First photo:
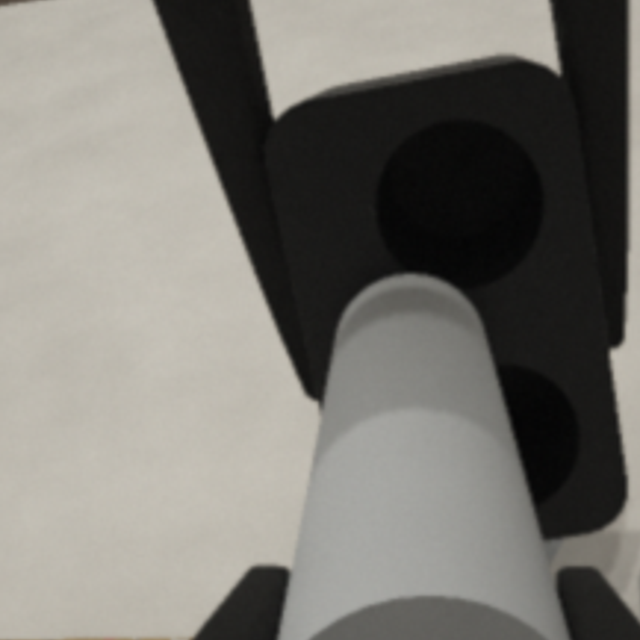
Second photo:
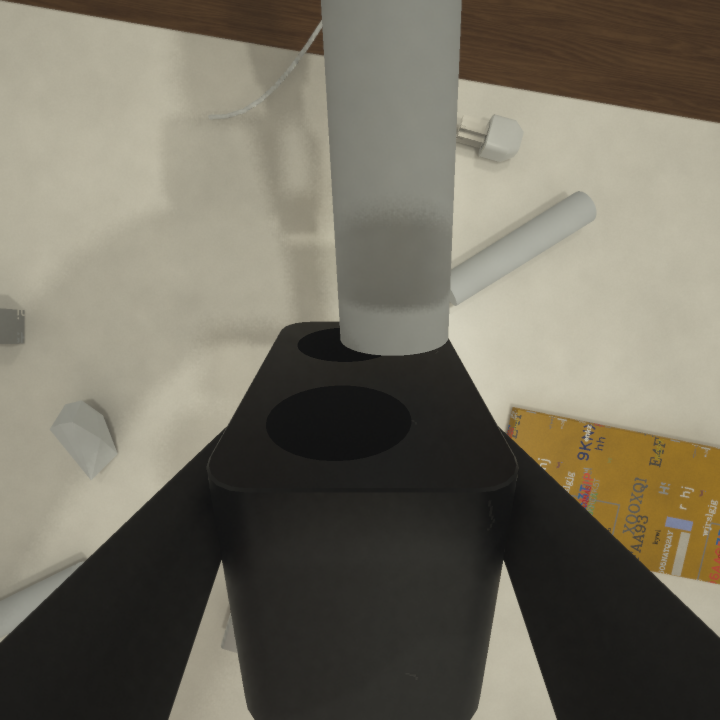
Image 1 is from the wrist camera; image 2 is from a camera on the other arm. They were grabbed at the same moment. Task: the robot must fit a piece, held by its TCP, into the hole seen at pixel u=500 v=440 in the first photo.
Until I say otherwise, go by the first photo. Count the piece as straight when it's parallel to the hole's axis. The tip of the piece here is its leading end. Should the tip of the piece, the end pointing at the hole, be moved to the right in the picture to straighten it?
Yes
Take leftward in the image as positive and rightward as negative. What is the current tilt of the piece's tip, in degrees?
2°
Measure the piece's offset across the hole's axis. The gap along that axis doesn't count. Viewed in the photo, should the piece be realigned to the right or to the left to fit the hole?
Right
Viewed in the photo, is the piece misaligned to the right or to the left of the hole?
Left
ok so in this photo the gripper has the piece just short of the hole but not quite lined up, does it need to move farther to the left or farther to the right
farther to the right
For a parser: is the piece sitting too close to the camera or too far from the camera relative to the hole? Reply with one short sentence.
It is too close to the camera.
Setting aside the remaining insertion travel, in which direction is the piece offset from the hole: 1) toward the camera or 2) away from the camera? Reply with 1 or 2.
1
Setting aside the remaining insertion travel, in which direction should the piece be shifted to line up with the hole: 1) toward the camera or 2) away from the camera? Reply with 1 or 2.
2
